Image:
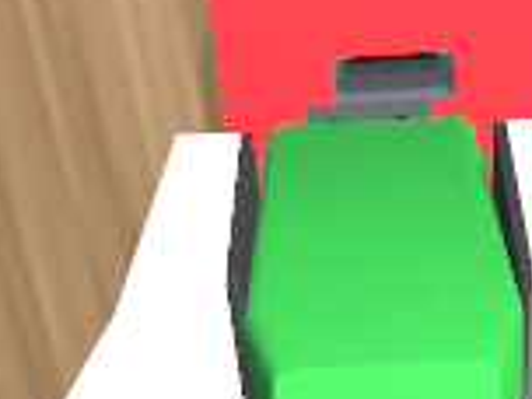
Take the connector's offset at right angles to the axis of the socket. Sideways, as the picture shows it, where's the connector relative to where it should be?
Too far left
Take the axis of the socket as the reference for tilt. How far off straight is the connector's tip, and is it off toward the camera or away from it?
4°, away from the camera
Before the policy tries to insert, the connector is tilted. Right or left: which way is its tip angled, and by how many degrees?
Left, 3 degrees
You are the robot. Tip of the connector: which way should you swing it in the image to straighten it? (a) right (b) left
a
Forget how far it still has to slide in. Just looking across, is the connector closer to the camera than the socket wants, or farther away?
farther away
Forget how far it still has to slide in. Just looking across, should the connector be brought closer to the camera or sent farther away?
closer
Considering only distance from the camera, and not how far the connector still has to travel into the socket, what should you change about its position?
Move it closer to the camera
